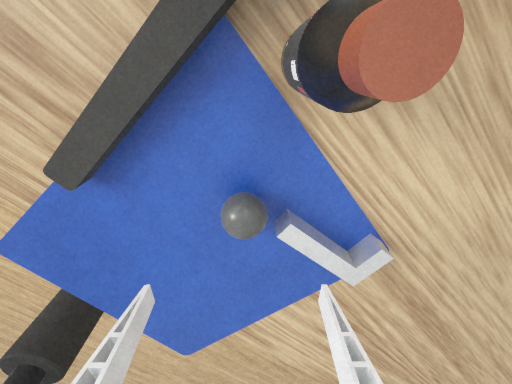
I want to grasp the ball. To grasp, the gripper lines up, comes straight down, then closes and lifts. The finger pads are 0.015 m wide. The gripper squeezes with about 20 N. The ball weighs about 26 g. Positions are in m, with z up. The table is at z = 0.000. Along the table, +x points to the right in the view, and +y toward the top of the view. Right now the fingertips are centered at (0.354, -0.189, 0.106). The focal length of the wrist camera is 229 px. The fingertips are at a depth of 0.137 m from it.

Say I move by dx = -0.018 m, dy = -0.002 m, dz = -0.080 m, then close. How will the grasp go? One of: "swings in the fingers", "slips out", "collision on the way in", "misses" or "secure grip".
secure grip

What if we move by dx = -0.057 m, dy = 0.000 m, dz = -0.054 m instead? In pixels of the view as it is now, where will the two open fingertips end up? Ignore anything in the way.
(107, 235) and (232, 235)

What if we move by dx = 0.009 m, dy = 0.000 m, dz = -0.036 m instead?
(184, 250) and (320, 250)

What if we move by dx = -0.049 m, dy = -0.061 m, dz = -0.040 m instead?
(130, 300) and (244, 300)

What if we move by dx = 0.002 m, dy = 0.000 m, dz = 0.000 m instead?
(155, 293) and (322, 293)

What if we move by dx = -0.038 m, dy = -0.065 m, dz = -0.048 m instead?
(146, 295) and (255, 295)

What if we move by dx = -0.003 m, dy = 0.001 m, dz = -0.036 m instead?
(166, 250) and (303, 250)

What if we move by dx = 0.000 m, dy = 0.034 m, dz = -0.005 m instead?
(143, 243) and (325, 244)

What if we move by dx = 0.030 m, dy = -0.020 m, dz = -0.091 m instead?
(223, 227) and (324, 227)
